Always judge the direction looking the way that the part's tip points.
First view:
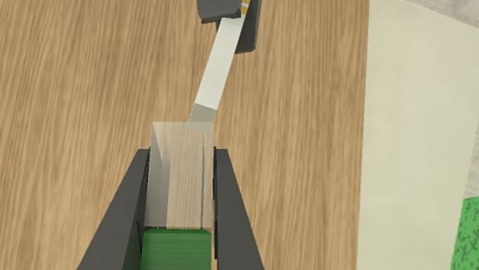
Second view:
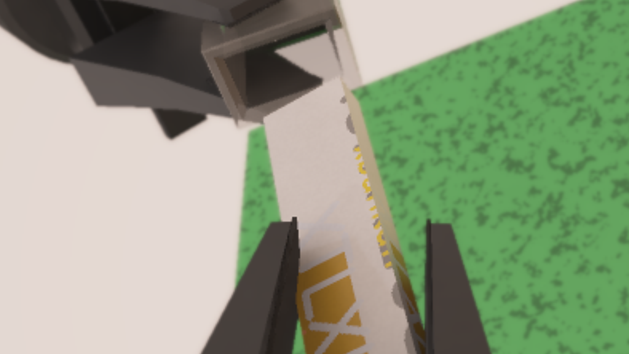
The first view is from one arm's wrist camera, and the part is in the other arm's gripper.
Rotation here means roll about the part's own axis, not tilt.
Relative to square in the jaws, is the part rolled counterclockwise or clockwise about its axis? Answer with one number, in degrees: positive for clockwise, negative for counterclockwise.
-26.2
